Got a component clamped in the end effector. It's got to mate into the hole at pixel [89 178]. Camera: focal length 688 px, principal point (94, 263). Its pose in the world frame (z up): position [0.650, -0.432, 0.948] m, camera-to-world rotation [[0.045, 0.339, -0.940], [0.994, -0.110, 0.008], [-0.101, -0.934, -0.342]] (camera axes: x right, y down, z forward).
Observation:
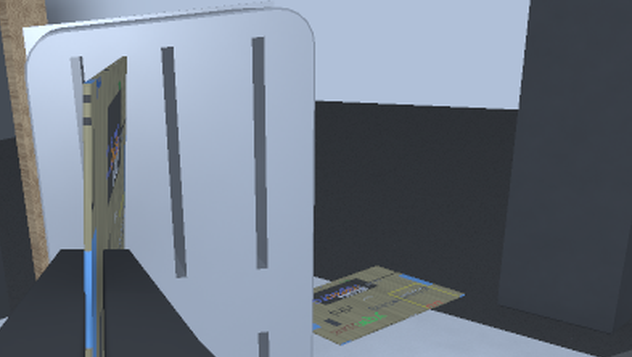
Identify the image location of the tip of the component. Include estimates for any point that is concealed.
(123, 174)

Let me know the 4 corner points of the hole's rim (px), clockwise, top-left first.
(69, 57), (82, 56), (105, 286), (95, 287)

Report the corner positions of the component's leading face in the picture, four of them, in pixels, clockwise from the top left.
(122, 62), (126, 62), (124, 276), (120, 276)

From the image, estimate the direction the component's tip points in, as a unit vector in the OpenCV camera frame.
[0.09, -0.32, 0.94]

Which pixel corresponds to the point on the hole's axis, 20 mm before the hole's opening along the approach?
(92, 199)

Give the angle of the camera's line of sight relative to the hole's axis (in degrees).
13

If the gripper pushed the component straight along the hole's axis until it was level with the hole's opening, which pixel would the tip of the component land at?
(123, 174)

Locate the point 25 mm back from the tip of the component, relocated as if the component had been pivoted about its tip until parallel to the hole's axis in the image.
(133, 201)

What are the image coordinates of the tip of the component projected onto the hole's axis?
(89, 179)

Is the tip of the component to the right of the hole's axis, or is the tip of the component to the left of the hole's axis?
Right

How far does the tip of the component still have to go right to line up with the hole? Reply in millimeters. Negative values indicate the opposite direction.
-8.2

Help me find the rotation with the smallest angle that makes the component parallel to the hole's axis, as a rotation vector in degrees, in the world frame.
[0, 2, 8]

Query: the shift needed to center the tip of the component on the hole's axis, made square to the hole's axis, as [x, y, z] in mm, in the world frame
[0.0, -8.2, -0.1]

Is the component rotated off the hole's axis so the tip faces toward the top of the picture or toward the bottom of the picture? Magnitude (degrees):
1 deg down

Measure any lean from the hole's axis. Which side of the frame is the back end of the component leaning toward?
Left

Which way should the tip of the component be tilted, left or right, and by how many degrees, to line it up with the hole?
Left, 8 degrees

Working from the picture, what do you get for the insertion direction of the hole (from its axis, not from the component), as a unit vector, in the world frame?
[-1.00, 0.00, 0.00]

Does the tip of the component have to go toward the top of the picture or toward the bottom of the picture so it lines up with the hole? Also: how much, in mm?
1.0 mm down

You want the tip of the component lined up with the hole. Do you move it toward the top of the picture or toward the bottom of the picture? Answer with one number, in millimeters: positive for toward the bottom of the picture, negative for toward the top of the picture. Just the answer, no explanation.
+1.0

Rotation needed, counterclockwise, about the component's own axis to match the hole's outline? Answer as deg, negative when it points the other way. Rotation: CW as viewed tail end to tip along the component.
+6

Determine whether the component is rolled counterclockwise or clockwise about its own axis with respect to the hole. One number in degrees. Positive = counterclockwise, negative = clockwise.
-6
